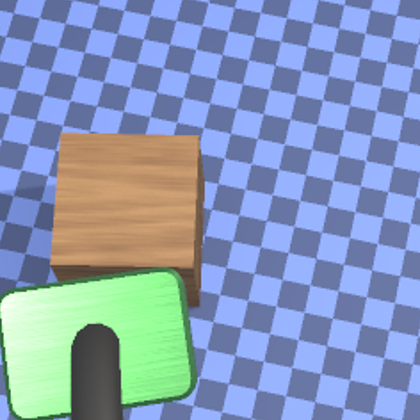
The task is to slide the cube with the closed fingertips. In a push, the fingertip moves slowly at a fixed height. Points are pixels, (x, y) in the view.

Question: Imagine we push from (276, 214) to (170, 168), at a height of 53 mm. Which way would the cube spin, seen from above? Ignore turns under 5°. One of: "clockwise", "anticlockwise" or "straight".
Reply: anticlockwise

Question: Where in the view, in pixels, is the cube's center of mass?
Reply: (132, 222)
